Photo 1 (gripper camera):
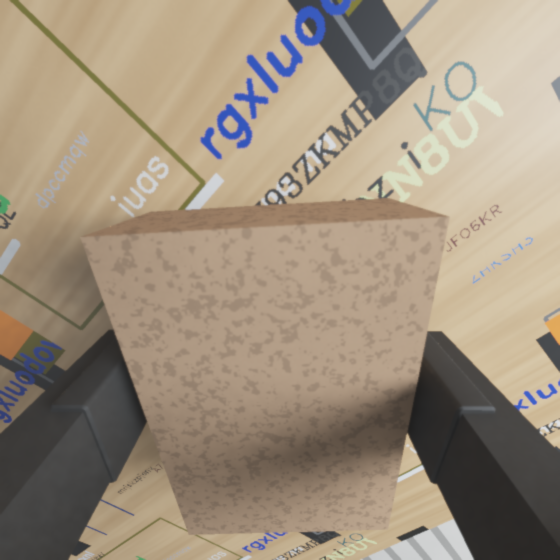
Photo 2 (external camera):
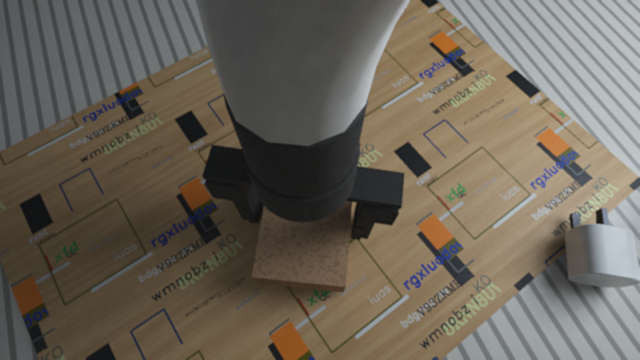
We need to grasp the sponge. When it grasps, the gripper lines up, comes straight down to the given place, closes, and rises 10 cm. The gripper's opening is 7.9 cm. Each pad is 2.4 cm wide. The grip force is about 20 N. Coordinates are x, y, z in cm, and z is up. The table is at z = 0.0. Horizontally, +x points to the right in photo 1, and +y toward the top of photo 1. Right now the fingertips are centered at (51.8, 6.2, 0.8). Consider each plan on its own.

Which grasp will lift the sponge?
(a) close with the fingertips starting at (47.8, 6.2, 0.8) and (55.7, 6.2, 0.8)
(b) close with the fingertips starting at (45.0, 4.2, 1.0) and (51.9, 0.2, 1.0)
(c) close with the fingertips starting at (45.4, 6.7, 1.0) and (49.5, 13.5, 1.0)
(a)

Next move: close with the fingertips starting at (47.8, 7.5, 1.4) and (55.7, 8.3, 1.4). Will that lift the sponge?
Yes.

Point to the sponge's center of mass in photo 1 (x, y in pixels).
(278, 383)

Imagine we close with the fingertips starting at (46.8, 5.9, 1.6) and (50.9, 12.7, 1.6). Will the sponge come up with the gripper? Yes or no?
No

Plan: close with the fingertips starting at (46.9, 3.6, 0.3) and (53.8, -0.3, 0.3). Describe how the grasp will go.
A finger hits the sponge on the way in.

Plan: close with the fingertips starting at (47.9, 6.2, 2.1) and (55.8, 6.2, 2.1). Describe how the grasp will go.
It's held firmly, and lifts cleanly.
